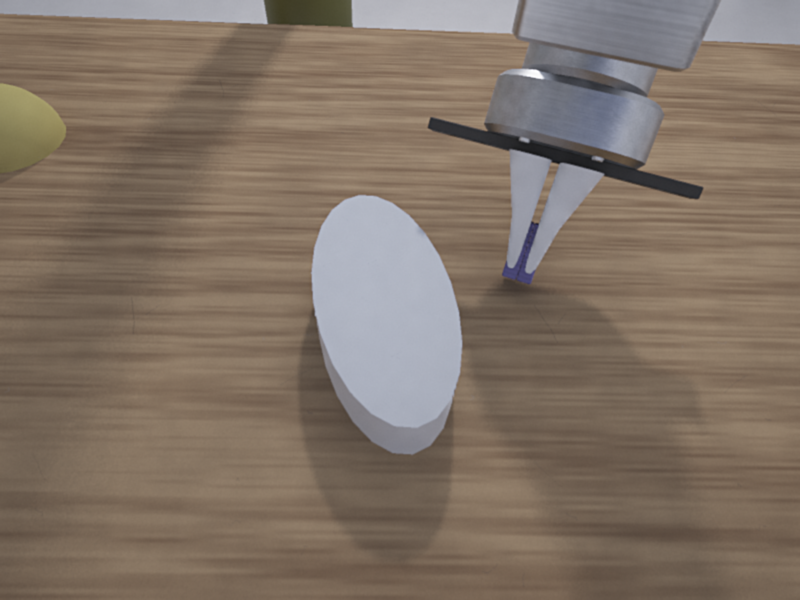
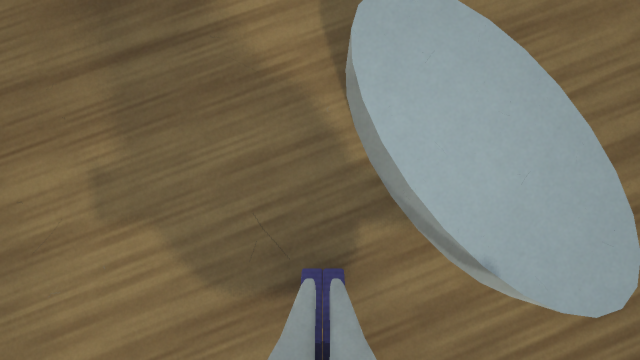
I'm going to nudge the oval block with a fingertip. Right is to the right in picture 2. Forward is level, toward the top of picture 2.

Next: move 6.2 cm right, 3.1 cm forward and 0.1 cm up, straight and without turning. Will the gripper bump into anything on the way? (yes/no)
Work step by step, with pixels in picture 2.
Path of the gripper's tip: [322, 283] to [481, 201]
Height above the table: 0.7 cm to 0.8 cm
After 3.6 cm, a finger hits the oval block at [427, 226].
Answer: yes
